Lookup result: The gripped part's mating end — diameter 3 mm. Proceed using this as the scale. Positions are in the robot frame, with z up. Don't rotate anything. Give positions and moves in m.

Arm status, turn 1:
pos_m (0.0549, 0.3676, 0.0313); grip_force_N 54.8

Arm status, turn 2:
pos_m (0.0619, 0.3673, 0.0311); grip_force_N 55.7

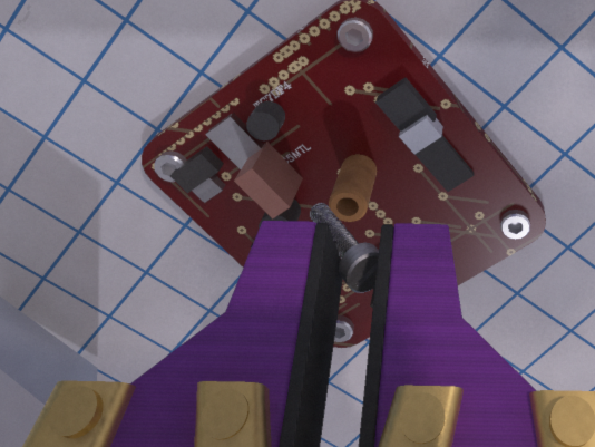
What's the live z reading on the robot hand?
0.0311

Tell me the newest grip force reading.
55.7 N

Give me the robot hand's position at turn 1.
(0.0549, 0.3676, 0.0313)

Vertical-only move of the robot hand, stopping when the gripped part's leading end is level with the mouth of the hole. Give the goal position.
(0.0619, 0.3673, 0.0241)
